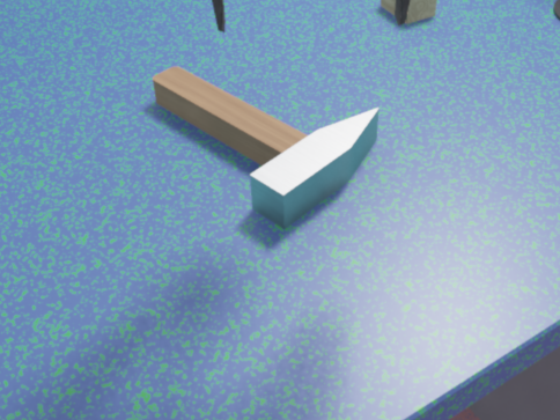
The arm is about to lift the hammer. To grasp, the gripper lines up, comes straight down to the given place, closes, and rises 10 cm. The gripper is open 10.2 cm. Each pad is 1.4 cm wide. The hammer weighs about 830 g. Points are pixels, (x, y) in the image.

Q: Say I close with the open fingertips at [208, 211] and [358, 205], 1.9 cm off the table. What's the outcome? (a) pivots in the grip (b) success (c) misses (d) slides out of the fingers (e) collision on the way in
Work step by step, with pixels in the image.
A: Way in: clear.
The fingers overlap it by 1.3 cm from their tips.
They meet a corner or a slope.
That's too steep for friction to hold.
Answer: d
